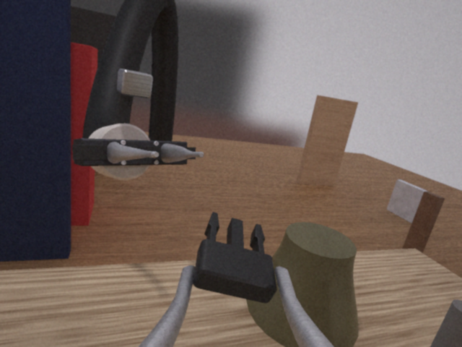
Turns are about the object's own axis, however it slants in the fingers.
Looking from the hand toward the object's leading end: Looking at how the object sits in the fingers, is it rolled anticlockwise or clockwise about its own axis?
clockwise
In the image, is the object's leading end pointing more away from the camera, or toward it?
away
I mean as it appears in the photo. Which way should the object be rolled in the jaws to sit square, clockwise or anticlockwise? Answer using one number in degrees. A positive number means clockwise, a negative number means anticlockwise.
-17
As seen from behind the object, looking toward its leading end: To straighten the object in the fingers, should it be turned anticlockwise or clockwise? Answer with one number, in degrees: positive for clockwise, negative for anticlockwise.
-17
